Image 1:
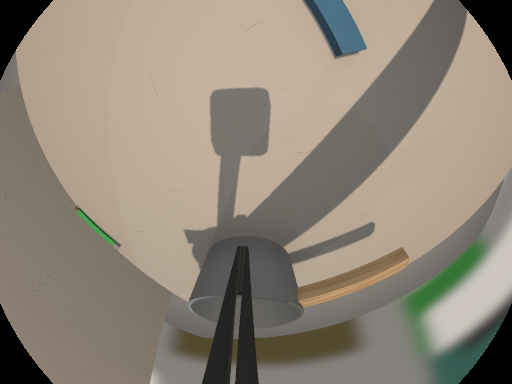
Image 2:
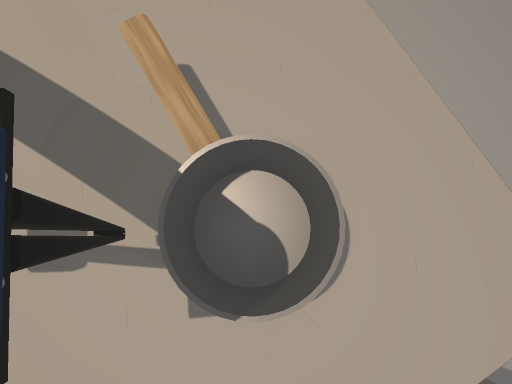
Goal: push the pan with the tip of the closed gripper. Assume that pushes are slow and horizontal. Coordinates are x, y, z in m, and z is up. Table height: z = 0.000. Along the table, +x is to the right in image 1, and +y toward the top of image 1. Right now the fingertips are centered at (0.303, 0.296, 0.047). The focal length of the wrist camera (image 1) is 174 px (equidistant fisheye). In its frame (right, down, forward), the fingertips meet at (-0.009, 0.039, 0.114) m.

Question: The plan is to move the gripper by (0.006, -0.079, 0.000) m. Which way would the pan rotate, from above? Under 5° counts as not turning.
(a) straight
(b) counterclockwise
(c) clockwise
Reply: a

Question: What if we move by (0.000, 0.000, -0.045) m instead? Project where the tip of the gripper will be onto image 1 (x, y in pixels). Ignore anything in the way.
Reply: (247, 208)

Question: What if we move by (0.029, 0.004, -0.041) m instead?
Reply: (280, 208)

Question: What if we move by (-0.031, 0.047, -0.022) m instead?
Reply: (196, 171)

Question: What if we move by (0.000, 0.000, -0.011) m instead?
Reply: (244, 236)

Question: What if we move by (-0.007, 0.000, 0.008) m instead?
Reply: (232, 257)

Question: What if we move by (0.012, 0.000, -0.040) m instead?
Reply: (260, 211)

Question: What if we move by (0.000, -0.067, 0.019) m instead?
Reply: (246, 307)

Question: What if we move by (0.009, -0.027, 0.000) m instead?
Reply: (256, 269)
